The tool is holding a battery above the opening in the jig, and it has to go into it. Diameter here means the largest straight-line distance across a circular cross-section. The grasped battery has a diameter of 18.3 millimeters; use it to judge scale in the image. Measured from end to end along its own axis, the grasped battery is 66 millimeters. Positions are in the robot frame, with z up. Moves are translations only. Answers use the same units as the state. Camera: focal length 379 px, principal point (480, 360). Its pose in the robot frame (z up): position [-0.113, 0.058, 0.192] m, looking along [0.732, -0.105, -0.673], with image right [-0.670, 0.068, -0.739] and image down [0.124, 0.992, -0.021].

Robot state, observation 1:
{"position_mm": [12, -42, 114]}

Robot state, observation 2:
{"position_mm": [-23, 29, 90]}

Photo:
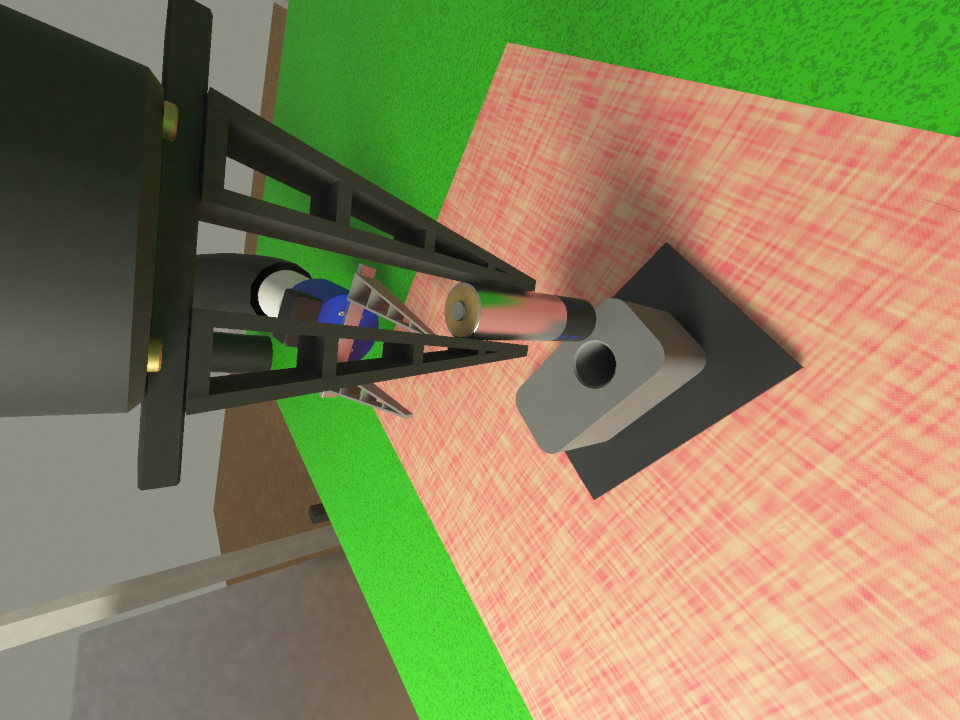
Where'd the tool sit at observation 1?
[12, -42, 114]
